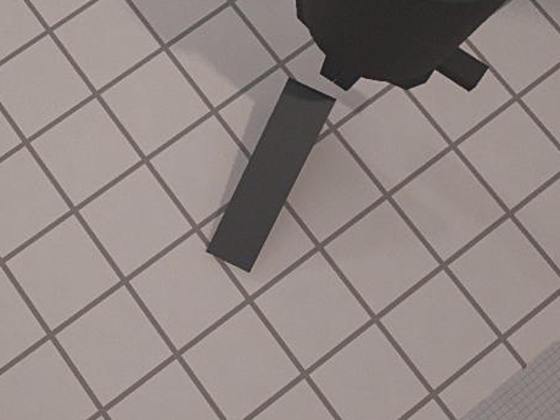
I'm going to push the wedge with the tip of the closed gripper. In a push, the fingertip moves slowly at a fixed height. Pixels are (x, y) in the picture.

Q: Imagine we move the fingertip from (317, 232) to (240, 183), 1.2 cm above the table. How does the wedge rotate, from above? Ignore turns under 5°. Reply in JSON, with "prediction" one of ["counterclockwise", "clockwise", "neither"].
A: {"prediction": "clockwise"}
